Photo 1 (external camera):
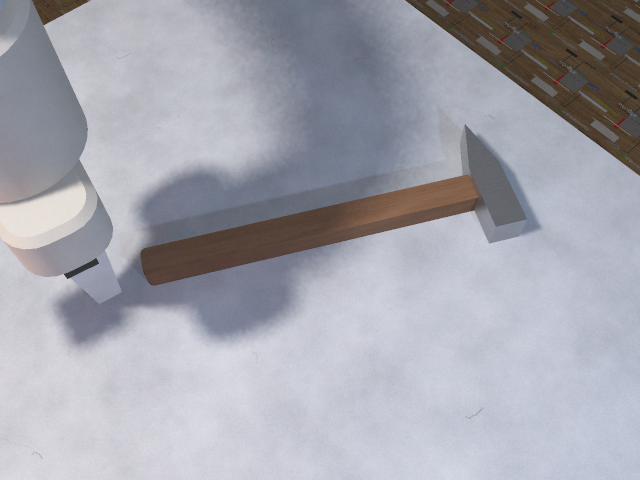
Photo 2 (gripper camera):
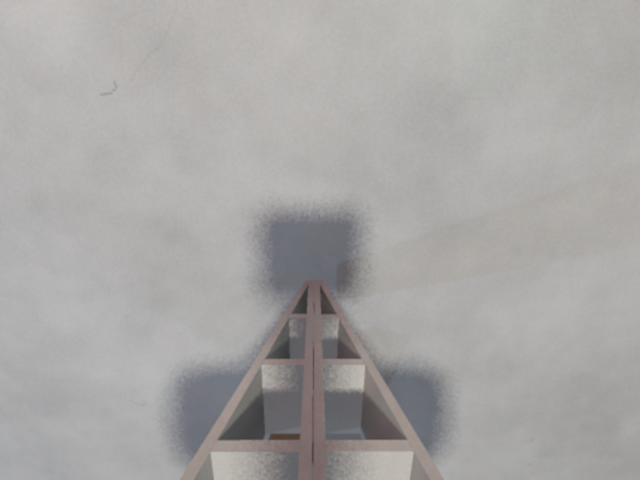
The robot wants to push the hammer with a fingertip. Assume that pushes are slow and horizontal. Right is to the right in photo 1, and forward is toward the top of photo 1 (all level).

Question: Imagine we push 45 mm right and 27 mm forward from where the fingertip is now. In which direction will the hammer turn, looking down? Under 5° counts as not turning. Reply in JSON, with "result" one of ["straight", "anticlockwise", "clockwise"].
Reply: {"result": "straight"}
